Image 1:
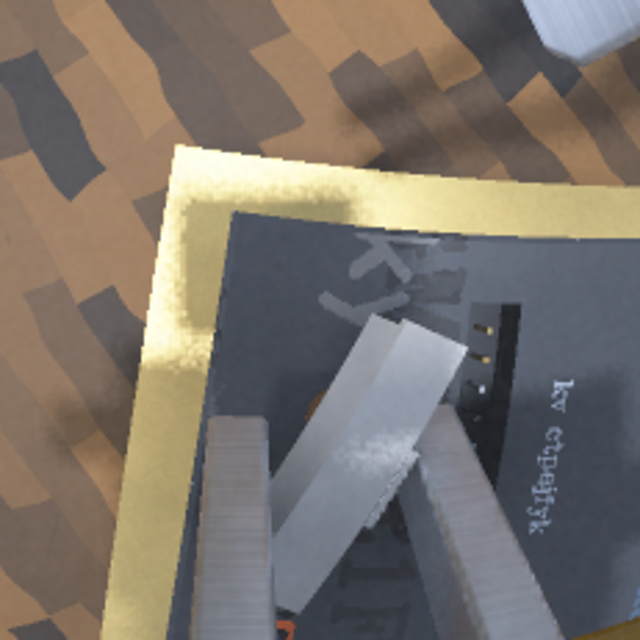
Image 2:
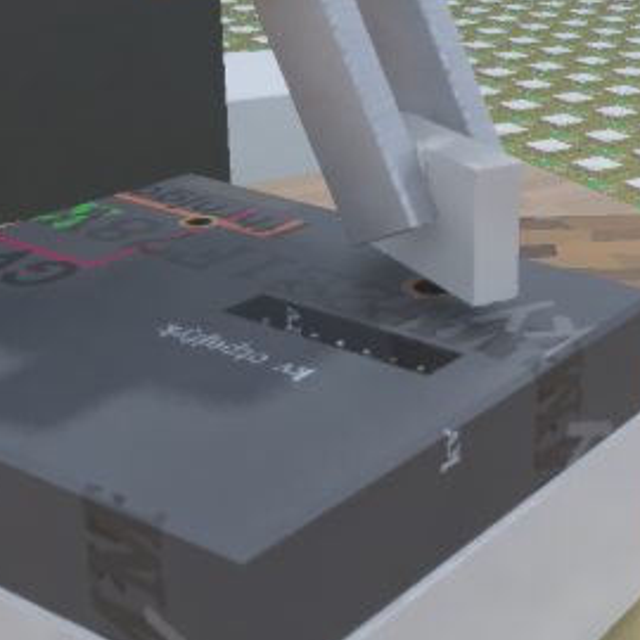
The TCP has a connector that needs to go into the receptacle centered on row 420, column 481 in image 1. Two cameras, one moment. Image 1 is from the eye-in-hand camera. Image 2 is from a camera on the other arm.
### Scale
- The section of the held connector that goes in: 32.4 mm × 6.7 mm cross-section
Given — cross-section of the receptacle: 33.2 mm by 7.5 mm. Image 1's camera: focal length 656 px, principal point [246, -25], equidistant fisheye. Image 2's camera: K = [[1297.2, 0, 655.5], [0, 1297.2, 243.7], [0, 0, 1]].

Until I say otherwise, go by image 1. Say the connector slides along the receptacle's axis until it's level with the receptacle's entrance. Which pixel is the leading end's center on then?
[329, 428]
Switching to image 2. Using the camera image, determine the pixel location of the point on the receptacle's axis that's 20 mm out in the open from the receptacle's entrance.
[335, 178]
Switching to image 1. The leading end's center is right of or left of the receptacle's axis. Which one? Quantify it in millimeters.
Left, 20.4 mm
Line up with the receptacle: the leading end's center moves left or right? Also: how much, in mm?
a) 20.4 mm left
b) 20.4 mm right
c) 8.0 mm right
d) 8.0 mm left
b
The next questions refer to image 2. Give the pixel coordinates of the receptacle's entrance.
[340, 332]
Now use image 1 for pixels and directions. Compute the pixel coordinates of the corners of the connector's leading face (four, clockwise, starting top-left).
[371, 313], [417, 334], [289, 541], [243, 520]
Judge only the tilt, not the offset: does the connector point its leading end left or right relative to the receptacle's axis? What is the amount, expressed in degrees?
0.0°
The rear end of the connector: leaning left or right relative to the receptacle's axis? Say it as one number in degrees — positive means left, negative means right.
0.0
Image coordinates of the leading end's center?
[331, 432]
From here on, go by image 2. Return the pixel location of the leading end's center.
[431, 265]
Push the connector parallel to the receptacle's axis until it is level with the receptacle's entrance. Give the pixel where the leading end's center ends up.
[431, 281]
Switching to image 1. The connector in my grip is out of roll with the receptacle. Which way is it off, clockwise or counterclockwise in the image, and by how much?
Clockwise, by 21.7°.
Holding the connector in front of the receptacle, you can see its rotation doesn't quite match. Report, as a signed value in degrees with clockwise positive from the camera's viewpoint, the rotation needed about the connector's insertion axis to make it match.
-21.7 degrees
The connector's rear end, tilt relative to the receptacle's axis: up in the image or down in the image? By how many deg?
0.0°
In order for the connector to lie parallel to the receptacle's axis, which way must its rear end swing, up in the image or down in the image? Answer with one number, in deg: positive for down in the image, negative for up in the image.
0.0
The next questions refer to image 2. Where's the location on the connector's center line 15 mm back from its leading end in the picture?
[431, 160]
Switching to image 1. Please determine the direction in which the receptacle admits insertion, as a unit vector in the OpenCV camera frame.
[0.00, 0.41, 0.91]
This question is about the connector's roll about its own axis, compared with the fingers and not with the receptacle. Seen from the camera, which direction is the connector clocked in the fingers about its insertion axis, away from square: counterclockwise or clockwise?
clockwise
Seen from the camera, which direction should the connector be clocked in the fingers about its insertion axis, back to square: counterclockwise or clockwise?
counterclockwise
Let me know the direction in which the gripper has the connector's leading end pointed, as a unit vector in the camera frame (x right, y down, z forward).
[0.00, 0.41, 0.91]
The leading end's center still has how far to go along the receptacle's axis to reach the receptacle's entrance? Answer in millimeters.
2.4 mm
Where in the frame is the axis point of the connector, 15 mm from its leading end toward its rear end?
[349, 467]
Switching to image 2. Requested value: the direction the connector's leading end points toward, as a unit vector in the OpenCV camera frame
[-0.05, 0.94, 0.33]
